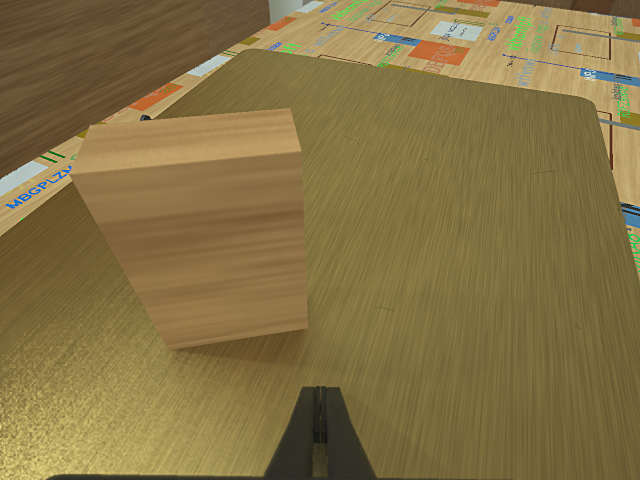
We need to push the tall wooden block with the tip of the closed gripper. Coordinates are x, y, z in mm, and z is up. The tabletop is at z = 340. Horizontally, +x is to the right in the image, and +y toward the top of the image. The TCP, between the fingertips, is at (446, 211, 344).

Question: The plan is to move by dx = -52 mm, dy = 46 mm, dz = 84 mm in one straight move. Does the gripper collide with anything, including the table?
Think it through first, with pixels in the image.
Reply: Path of the gripper's tip: (320, 391) to (155, 139)
Height above the table: 4 mm to 88 mm
After 58 mm, a finger hits the tall wooden block at (224, 265).
Answer: Yes

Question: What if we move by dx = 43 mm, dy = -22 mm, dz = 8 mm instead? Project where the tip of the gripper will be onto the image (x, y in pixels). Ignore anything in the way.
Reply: (448, 446)

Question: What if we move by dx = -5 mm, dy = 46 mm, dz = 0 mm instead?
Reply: (310, 295)
